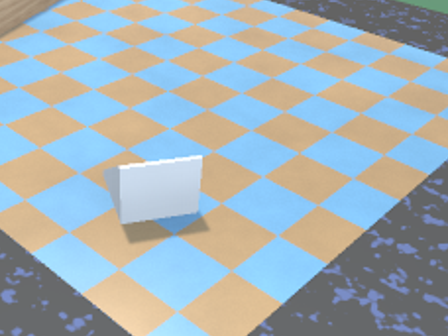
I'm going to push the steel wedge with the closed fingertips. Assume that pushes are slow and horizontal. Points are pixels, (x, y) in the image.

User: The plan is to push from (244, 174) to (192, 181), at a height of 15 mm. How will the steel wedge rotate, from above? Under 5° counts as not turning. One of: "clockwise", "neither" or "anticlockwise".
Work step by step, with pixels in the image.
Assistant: In the image, it goes mostly left.
The center of mass is at (152, 181). Projected to the push's height, it's at (152, 170).
The push's line passes below the center of mass.
Pushing left, below the center of mass, turns it clockwise.
Answer: clockwise
